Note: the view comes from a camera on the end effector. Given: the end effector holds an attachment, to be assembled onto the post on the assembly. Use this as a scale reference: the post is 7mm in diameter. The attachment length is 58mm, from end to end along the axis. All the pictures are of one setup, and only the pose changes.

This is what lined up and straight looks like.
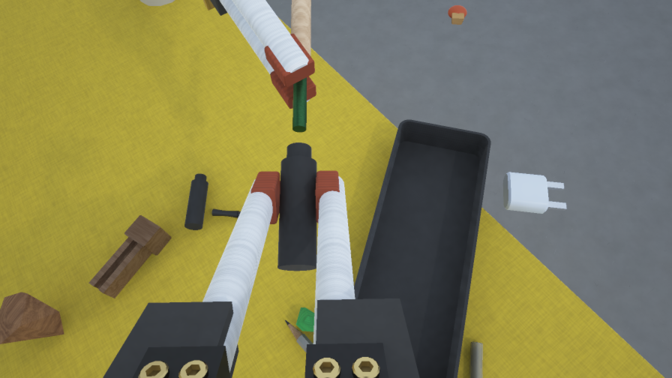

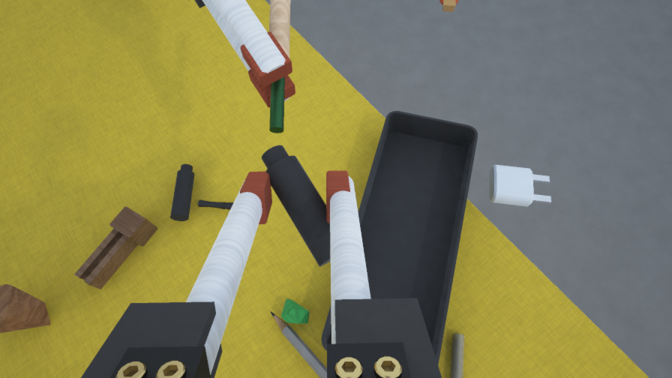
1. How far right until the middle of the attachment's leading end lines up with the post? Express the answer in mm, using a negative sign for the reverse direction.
1.8
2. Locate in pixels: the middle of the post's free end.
[276, 130]
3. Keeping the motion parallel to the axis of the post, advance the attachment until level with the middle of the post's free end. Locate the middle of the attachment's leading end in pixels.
[272, 129]
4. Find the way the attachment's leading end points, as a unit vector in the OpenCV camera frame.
[-0.52, -0.83, 0.20]

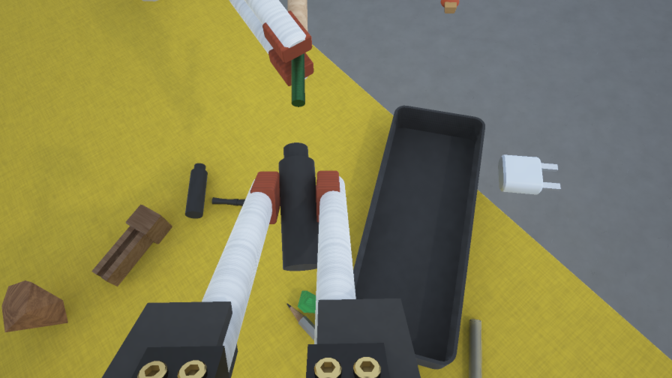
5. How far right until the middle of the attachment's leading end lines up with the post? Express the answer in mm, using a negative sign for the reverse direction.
1.5
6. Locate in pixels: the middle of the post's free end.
[298, 103]
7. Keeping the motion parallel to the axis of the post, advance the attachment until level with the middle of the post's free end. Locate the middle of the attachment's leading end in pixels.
[295, 103]
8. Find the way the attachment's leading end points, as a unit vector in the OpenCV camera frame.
[-0.09, -0.94, 0.34]

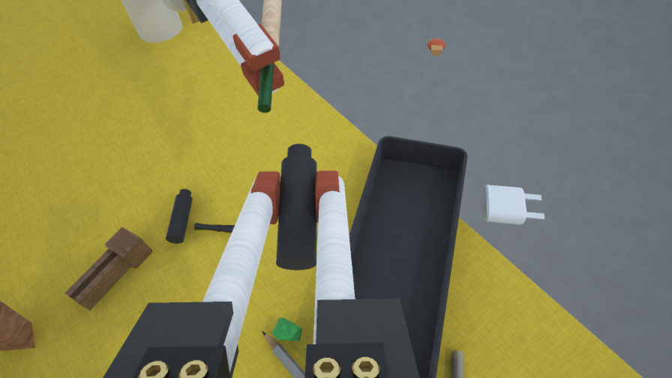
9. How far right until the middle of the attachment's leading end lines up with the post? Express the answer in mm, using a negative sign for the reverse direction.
-18.9
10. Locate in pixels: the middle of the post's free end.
[264, 108]
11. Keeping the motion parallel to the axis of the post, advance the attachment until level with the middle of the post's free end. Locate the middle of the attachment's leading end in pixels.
[300, 108]
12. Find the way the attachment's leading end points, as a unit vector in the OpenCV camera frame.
[-0.02, -0.88, 0.48]

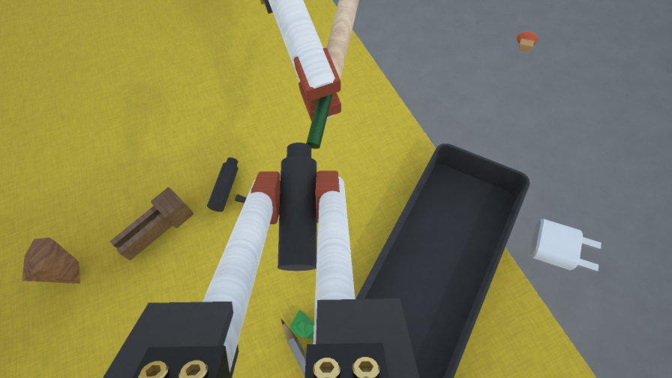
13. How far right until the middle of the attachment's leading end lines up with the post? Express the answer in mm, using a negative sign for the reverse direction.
6.2
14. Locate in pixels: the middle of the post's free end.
[312, 145]
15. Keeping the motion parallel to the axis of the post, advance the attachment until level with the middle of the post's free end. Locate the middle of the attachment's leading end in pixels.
[300, 143]
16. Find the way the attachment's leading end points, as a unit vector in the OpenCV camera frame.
[-0.02, -0.94, 0.34]

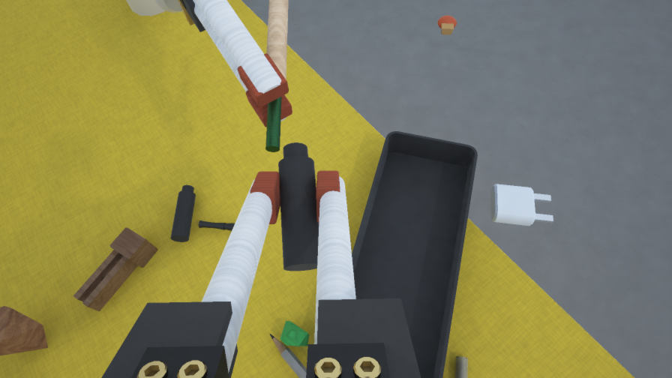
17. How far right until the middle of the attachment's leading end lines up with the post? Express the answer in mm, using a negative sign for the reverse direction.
-10.9
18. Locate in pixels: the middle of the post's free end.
[272, 149]
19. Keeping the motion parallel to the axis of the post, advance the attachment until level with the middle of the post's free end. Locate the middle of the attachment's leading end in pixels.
[295, 146]
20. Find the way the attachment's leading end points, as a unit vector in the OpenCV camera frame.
[-0.09, -0.93, 0.35]

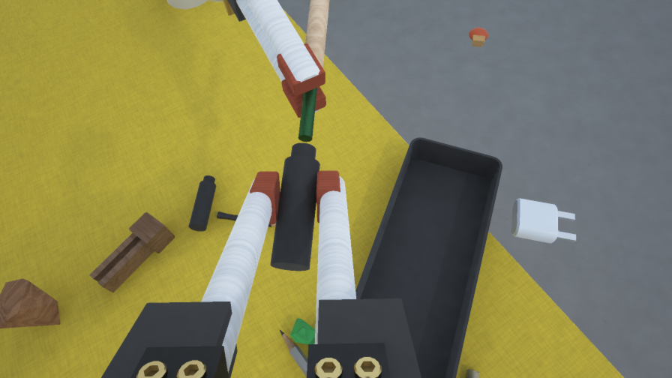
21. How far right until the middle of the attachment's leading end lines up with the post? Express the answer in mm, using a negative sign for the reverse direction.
0.0
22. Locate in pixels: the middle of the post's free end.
[305, 138]
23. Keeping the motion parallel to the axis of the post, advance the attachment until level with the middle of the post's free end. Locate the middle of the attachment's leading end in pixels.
[305, 138]
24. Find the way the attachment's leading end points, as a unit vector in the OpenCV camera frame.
[0.08, -0.92, 0.38]

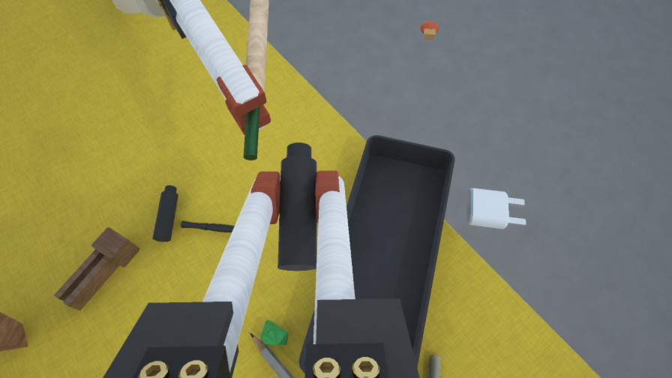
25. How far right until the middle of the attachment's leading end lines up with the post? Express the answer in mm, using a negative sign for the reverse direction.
-23.9
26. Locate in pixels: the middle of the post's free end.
[250, 157]
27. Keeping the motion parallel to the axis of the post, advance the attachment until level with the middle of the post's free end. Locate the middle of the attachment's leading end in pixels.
[299, 147]
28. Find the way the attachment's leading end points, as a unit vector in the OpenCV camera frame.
[-0.02, -0.94, 0.34]
